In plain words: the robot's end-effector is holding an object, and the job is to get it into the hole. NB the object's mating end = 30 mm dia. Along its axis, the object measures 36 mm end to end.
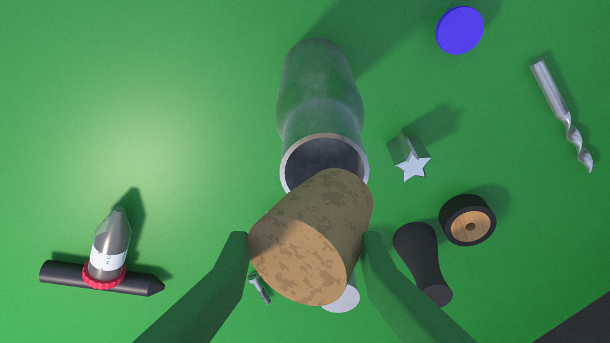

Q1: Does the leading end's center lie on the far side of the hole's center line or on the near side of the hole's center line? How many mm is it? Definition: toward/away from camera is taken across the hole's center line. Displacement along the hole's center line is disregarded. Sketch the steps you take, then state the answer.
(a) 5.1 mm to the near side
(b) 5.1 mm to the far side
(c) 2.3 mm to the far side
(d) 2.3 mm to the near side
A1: Leading end at [340, 198], hole at [324, 173]
Gap along the axis ≈ 14.3 mm
Pushed straight in, it lands at [337, 177]
Its miss has a component of 5.2 px to the far side
Scale that way ≈ 2.23 px/mm
Offset = 5.2 / 2.23 = 2.3 mm
Answer: c
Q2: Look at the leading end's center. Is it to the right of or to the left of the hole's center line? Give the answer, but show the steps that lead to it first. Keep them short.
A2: Leading end at [340, 198], hole at [324, 173]
Gap along the axis ≈ 14.3 mm
Pushed straight in, it lands at [337, 177]
Its miss has a component of 12.7 px right
Scale that way ≈ 2.6 px/mm
Offset = 12.7 / 2.6 = 4.9 mm
Answer: right
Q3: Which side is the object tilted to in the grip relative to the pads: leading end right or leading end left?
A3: right
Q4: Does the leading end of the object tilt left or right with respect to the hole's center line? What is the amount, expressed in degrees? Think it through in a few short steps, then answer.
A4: Leading end at [340, 198]
30 mm back along its center line: [303, 250]
If it were straight, that would be at [348, 255]
The difference has a component of 44.5 px left
At about 3.42 px/mm, that's 44.5 / 3.42 = 13.0 mm
Its tail end leans asin(13.0 / 30) = 26° that way, so its leading end points right
Answer: right, 26°
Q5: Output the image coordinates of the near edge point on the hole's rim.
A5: [319, 137]
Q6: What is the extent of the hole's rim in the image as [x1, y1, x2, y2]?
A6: [284, 137, 364, 206]
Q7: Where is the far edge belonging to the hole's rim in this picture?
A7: [328, 206]
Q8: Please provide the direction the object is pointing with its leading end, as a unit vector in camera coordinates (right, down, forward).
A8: [0.44, -0.46, 0.77]
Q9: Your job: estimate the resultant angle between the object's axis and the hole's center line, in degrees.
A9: 26°
